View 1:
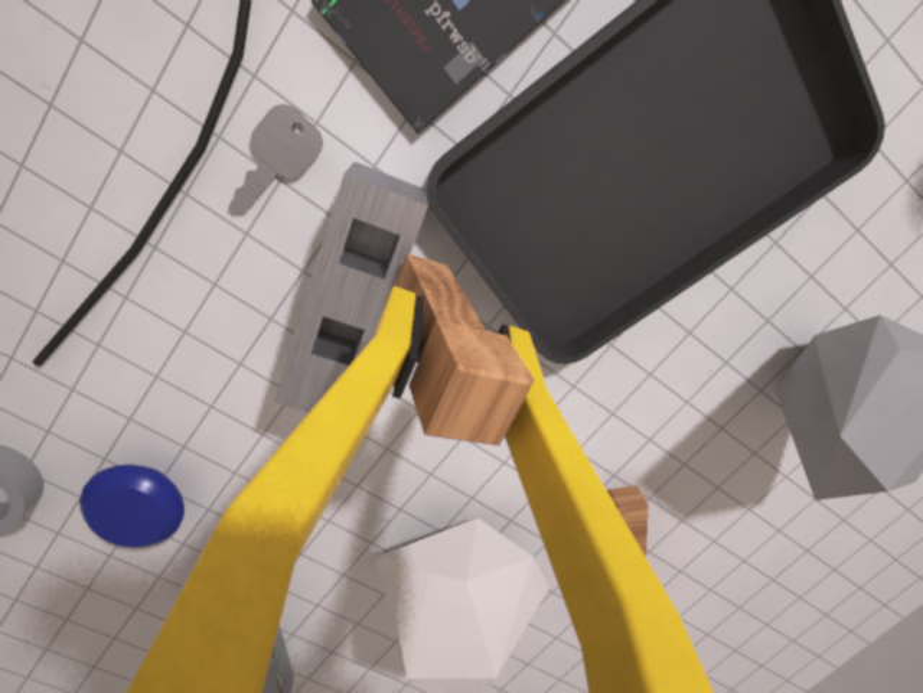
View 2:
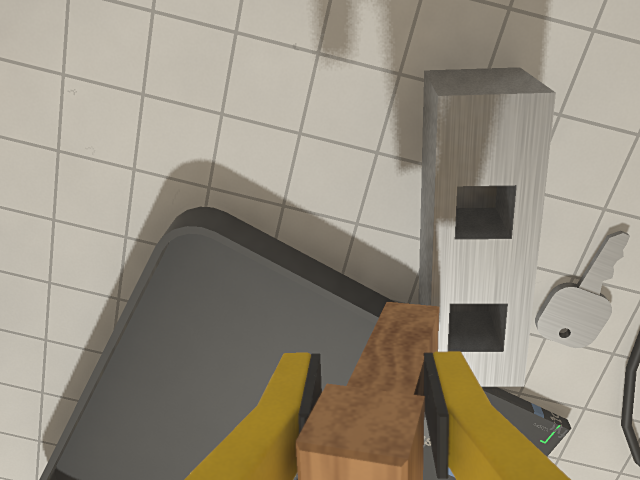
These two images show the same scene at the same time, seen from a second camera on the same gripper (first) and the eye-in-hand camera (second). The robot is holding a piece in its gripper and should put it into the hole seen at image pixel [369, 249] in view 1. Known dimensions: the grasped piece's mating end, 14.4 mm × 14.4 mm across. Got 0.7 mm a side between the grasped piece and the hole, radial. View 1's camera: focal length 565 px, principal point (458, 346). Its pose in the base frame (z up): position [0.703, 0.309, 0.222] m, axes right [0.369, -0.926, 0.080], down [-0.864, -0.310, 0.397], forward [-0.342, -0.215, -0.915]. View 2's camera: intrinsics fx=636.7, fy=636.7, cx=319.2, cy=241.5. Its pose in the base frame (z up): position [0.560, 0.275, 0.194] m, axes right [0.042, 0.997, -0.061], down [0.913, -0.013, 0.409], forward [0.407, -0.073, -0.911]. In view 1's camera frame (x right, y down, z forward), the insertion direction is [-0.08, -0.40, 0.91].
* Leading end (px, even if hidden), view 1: (419, 277)
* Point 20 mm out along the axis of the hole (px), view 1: (364, 265)
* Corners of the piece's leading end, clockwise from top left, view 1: (407, 255), (443, 265), (430, 299), (394, 290)
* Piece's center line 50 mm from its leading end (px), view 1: (457, 361)
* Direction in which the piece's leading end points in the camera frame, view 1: [-0.26, -0.53, 0.81]
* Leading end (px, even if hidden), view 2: (412, 326)
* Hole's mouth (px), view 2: (477, 328)
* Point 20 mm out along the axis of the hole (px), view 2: (490, 370)
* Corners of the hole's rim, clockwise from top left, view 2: (449, 303), (508, 303), (503, 351), (447, 351)
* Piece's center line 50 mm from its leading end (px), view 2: (374, 433)
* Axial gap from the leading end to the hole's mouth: 3.2 mm
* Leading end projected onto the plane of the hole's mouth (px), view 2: (412, 320)
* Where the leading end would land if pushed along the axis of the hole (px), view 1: (418, 275)
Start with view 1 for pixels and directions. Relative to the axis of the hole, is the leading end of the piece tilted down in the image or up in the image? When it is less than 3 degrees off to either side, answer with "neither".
Up
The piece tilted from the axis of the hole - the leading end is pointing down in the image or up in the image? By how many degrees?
Up, 9 degrees
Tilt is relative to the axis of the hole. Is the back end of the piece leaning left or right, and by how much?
Right, 10°
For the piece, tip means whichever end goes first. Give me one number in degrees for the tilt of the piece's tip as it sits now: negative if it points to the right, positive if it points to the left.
+10°
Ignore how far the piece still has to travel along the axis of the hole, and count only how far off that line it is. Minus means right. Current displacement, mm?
-16.0 mm
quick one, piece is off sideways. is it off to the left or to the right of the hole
to the right
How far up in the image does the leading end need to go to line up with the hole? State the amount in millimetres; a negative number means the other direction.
9.1
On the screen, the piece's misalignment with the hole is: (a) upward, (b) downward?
(b) downward
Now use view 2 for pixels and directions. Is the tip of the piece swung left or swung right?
It's swung right.
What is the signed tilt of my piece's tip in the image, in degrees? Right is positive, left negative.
12°
